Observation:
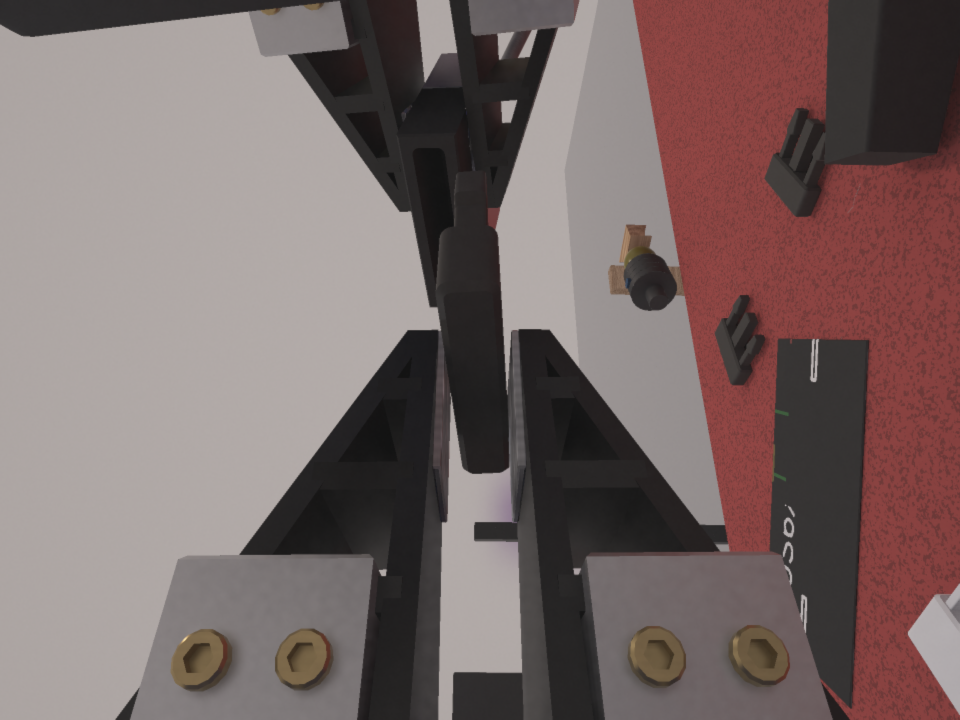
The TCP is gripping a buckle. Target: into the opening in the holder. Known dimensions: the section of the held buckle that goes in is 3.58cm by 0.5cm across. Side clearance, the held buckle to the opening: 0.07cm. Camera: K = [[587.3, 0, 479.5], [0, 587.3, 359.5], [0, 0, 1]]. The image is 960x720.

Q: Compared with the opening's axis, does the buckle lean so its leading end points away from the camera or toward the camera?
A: Away
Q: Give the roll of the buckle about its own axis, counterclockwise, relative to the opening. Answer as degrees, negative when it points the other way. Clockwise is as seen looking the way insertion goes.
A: -1
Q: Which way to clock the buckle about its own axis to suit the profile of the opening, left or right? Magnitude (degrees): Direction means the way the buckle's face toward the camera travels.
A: Left, 1°
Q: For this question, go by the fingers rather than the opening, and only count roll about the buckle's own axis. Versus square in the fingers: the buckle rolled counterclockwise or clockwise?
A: Counterclockwise
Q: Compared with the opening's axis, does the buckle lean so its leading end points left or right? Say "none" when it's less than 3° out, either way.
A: Left
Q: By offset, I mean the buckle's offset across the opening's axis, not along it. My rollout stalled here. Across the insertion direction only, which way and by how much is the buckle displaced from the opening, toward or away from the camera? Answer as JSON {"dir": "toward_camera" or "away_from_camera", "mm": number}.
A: {"dir": "toward_camera", "mm": 8.6}
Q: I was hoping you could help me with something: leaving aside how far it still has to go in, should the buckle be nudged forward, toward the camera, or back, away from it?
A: back
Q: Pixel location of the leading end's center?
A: (477, 252)
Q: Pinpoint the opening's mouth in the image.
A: (440, 232)
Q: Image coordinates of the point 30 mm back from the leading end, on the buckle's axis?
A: (478, 367)
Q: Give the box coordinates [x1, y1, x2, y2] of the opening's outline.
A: [411, 147, 464, 300]
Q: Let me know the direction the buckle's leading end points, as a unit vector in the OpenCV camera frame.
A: [-0.01, -0.70, 0.71]
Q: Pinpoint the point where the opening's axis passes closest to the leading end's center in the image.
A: (426, 274)
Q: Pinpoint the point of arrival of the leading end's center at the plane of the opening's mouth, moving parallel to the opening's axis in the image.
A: (488, 210)
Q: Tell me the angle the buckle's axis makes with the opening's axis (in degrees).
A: 9°
